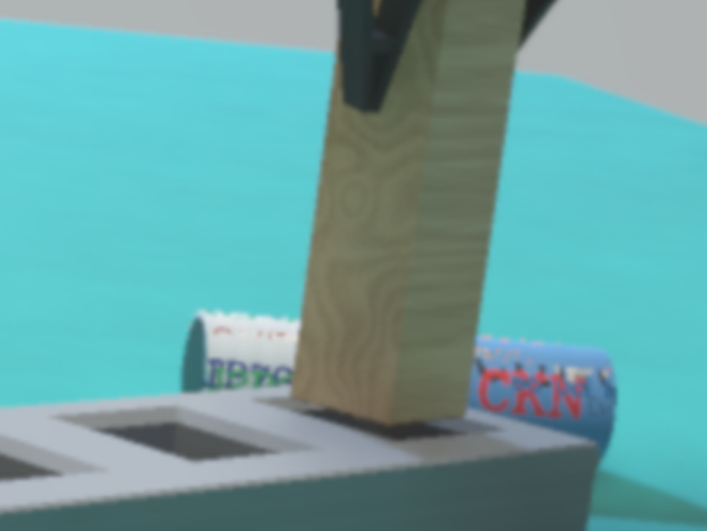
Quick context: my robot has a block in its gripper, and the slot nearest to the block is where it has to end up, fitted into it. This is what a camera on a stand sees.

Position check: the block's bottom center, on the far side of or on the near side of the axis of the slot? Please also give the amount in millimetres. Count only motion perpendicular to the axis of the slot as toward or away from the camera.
Hard to tell from this view: probably between 5.0 mm to the near side and 7.0 mm to the far side. I'd look again from closer, or from another side.
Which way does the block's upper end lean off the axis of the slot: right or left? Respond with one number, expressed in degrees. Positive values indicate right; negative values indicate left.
0
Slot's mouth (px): [378, 414]
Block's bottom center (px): [377, 408]
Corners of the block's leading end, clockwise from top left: [289, 398], [366, 391], [465, 418], [388, 425]
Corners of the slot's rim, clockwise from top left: [266, 401], [364, 393], [490, 427], [392, 437]
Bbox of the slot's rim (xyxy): [266, 393, 490, 437]
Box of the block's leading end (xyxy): [289, 391, 465, 425]
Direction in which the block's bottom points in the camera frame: [-0.09, 0.98, 0.16]
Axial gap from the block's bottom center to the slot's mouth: 1.0 mm
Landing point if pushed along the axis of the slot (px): [376, 414]
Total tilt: 0 deg
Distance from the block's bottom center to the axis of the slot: 0.5 mm
